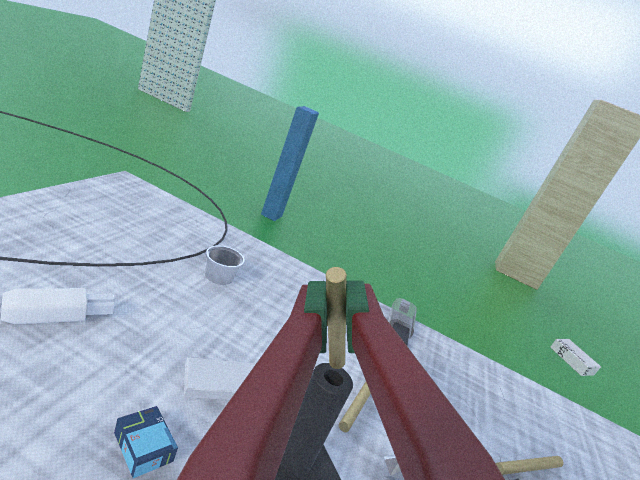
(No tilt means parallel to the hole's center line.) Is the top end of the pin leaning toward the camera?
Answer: Yes
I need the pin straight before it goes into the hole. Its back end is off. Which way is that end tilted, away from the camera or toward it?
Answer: Toward the camera.
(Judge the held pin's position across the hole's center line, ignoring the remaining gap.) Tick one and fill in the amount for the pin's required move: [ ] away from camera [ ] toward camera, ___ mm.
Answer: Toward camera, 2.8 mm
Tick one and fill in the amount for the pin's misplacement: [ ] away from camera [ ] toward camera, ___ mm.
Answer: Away from camera, 2.8 mm
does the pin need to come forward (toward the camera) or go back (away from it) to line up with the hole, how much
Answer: forward, 2.8 mm
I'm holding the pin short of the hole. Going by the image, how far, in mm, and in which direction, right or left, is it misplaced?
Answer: 1.6 mm, left
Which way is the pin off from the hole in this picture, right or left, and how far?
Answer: Left, 1.6 mm
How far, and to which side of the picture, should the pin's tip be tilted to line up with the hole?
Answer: 13.1° to the left
